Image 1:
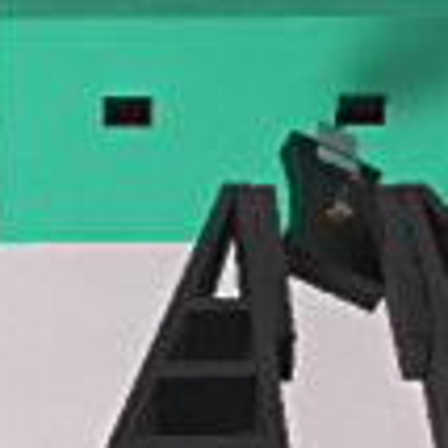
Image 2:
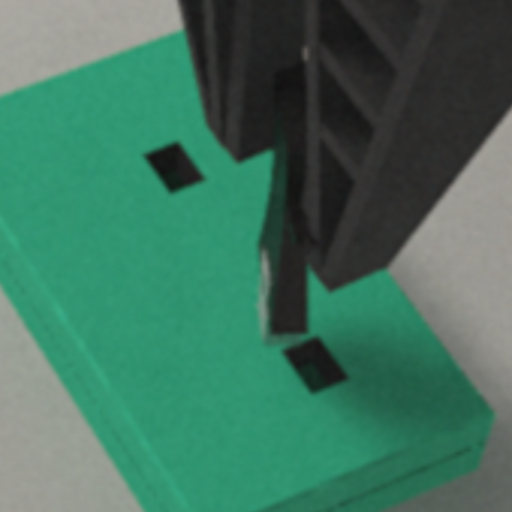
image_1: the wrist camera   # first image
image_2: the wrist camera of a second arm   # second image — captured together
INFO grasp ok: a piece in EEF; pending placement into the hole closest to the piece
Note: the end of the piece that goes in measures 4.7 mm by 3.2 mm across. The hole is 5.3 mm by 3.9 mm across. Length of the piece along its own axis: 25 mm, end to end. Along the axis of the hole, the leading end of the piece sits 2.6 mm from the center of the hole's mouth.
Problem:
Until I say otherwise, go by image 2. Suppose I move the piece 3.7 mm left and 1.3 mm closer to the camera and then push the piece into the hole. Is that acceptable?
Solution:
Not yet. That move goes the wrong way. Swing the piece's tail end 4° right and 6° closer to the camera, pivoting on its tip. Roll it 25° counterclockwise, as seen from its tail end. Shift the piece 3.7 mm right and 1.3 mm closer to the camera. Then guide it straight in.

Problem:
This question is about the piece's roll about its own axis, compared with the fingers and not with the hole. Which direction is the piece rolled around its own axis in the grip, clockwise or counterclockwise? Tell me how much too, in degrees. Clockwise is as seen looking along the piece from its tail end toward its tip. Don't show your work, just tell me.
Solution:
25° clockwise
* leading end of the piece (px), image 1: [331, 139]
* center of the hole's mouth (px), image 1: [360, 110]
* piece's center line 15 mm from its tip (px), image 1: [330, 216]
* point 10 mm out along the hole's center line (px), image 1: [373, 160]
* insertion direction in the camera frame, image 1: [-0.01, -0.52, 0.85]
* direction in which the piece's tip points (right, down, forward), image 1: [0.10, -0.51, 0.85]
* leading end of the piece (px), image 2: [279, 326]
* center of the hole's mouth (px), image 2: [314, 364]
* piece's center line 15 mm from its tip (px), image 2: [291, 201]
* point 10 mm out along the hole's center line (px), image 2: [330, 294]
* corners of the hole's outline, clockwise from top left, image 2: [280, 350], [318, 334], [350, 379], [311, 395]
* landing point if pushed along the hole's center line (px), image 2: [275, 344]
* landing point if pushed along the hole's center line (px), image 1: [328, 126]
